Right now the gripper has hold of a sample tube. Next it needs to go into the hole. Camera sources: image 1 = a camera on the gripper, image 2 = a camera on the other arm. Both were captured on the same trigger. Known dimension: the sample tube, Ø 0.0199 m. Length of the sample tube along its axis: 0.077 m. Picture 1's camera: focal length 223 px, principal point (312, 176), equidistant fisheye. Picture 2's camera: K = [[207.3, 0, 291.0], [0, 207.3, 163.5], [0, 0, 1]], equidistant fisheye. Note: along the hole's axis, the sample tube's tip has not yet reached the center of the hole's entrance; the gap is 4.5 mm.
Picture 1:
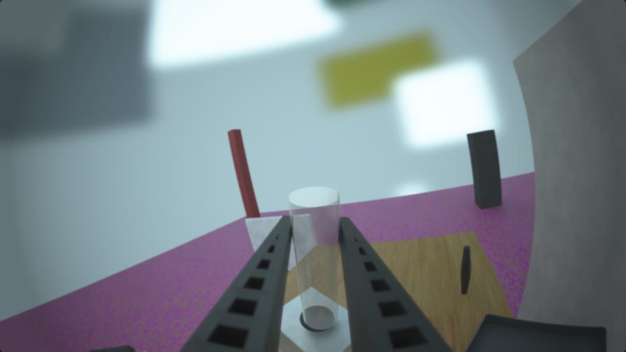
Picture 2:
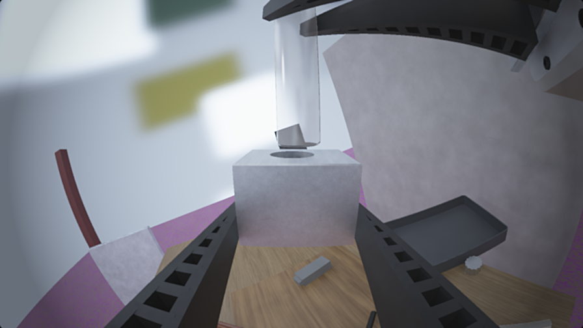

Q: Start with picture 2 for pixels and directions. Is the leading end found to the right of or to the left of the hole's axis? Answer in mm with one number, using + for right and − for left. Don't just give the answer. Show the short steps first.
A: Leading end at (298, 144), hole at (292, 154)
Gap along the axis ≈ 4.5 mm
Pushed straight in, it lands at (298, 154)
Its miss has a component of 6.8 px right
Scale that way ≈ 2.17 px/mm
Offset = 6.8 / 2.17 = 3.1 mm
Answer: 3.1
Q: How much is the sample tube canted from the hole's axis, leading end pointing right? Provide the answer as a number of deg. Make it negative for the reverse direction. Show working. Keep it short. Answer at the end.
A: Leading end at (298, 144)
50 mm back along its center line: (295, 38)
If it were straight, that would be at (298, 39)
The difference has a component of 2.9 px left
At about 2.18 px/mm, that's 2.9 / 2.18 = 1.3 mm
Its rear end leans asin(1.3 / 50) = 1° that way, so its leading end points right
Answer: 1
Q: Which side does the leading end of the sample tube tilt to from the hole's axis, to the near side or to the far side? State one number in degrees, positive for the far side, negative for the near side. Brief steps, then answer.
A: If it were straight, the sample tube would be seen about 83° from end-on
It's seen about 82° from end-on
Its rear end leans 83 - 82 = 1° to the near side, so its leading end points to the far side
Answer: 1
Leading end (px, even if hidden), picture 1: (320, 316)
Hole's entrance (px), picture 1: (317, 318)
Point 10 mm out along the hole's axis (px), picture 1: (317, 308)
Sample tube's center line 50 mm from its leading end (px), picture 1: (316, 250)
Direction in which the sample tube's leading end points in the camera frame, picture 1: [0.05, 0.95, 0.31]
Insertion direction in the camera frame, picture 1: [0.02, 0.95, 0.31]
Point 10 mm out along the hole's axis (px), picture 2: (292, 132)
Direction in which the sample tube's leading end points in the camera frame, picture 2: [0.03, 0.97, 0.23]
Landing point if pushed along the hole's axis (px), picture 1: (320, 321)
